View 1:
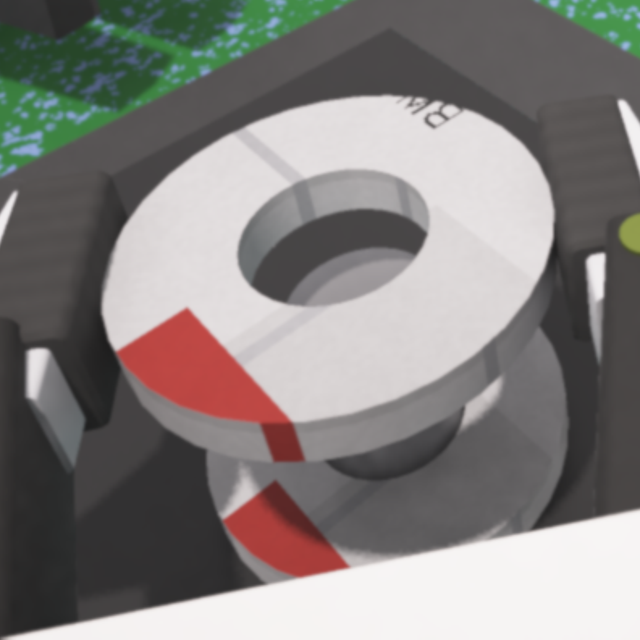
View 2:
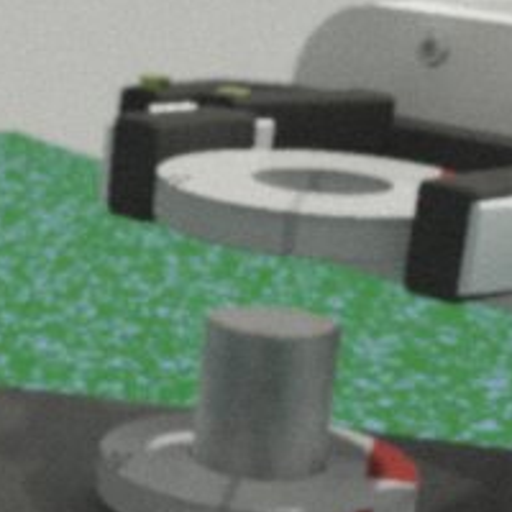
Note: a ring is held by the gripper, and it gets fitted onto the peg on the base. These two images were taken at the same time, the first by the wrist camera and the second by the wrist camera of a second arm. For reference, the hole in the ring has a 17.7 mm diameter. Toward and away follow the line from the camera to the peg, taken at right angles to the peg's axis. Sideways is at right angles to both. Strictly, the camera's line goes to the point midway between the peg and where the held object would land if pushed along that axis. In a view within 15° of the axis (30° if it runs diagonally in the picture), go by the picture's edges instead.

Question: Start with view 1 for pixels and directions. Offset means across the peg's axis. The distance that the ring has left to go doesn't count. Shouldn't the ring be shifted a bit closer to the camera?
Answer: No
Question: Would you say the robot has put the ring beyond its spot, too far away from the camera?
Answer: No
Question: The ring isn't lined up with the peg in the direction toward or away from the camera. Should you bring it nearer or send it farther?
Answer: Farther
